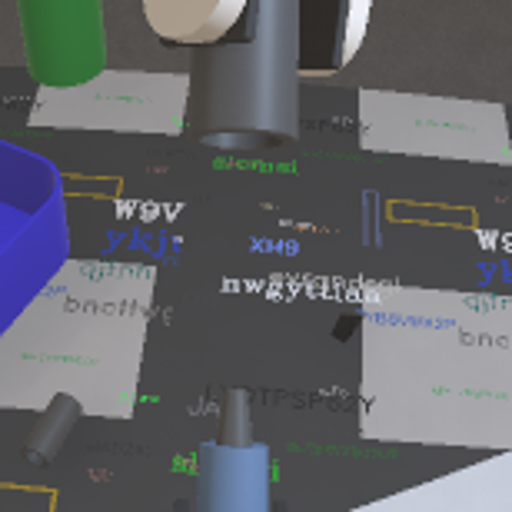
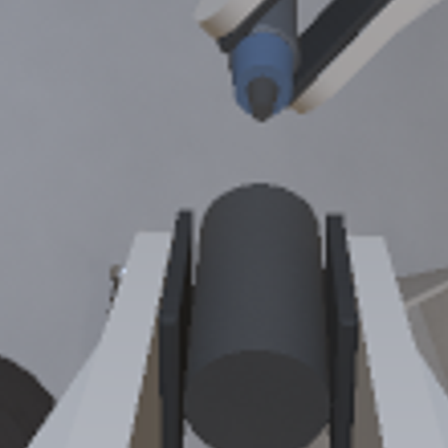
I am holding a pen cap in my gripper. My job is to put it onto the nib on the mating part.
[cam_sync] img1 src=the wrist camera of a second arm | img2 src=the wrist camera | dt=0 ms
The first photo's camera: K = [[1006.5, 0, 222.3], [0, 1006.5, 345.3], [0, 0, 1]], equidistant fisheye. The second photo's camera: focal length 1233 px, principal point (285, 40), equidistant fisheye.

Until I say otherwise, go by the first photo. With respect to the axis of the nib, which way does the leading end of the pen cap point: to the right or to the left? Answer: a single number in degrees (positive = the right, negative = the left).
0
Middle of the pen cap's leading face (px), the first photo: (242, 141)
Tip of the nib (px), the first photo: (235, 389)
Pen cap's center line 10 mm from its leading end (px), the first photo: (243, 75)
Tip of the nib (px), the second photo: (262, 112)
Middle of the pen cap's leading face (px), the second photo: (260, 234)
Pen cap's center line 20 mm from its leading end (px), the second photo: (258, 322)
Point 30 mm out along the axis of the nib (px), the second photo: (260, 209)
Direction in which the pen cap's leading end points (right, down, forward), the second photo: [-0.01, -0.40, 0.92]
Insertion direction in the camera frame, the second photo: [-0.01, -0.40, 0.92]
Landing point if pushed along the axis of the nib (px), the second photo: (262, 112)
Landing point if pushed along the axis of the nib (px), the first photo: (235, 389)
